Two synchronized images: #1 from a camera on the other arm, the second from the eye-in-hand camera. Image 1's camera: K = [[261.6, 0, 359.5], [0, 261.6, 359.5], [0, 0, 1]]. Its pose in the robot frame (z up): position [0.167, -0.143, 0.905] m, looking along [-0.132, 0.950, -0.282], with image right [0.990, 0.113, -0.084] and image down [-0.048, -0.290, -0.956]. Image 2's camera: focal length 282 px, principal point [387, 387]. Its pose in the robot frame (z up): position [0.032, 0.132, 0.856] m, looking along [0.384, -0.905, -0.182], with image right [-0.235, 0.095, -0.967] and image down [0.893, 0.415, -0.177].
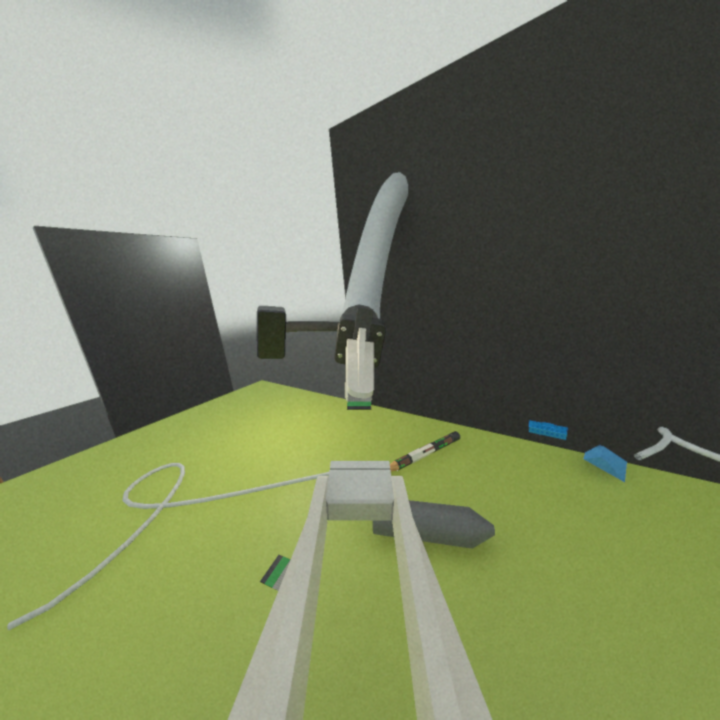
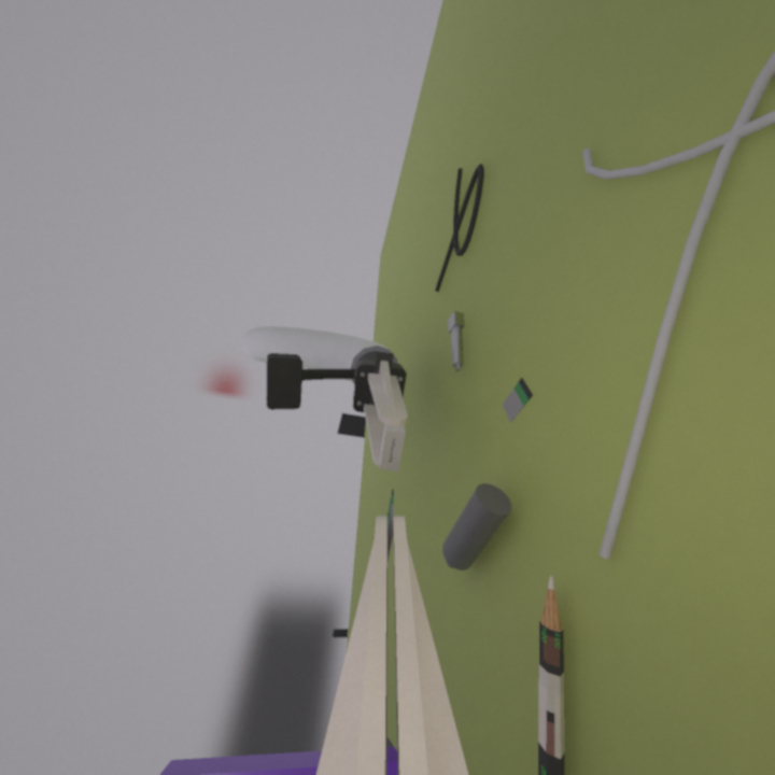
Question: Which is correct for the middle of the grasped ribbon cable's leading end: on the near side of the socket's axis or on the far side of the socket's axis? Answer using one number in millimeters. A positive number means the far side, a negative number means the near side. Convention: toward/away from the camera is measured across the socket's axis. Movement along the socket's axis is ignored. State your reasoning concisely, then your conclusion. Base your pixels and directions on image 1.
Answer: Image 1: leading end at [359, 409], socket at [359, 470]
Image 2: leading end at [390, 504], socket at [392, 451]
Let g be the gap along the axis, d the offset away from image 1's camera, and s the offset to the right in image 1
s ≈ -0.7 mm
In image 1 it looks 40.5 mm out along the axis: 0.73 g - 0.69 d = 40.5
In image 2 it looks -1.7 mm across the axis (right is positive): 0.99 d - 0.16 s = -1.7
Solving: g = 53.7 mm, d = -1.8 mm
=> -1.8

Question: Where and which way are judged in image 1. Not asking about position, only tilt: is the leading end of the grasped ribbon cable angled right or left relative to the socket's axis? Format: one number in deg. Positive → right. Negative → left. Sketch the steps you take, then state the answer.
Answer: Leading end at [359, 409]
10 mm back along its center line: [359, 402]
If it were straight, that would be at [359, 402]
The difference has a component of 0.0 px right
At about 1.32 px/mm, that's 0.0 / 1.32 = 0.0 mm
Its tail end leans asin(0.0 / 10) = 0° that way
=> 0

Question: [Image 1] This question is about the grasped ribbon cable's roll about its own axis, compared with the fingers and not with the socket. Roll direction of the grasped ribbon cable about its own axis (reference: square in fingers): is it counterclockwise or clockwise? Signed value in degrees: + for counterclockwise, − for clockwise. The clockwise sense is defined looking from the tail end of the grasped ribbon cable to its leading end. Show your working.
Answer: Across its leading end, its midline runs from [346, 409] to [371, 409]
Square in the fingers, that would run from [346, 408] to [371, 411]
So it's rolled about 9° clockwise
=> -9
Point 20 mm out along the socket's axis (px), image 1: [359, 444]
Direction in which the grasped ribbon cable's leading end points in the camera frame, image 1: [0.00, 0.40, -0.92]
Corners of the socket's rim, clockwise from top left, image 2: [392, 439], [395, 439], [391, 463], [388, 463]
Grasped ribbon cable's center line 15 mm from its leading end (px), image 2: [390, 526]
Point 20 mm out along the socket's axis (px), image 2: [392, 467]
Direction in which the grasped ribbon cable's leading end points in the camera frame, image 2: [0.00, -0.30, 0.96]
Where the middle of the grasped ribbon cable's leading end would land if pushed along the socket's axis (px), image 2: [389, 450]
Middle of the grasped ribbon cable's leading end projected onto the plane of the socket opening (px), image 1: [358, 467]
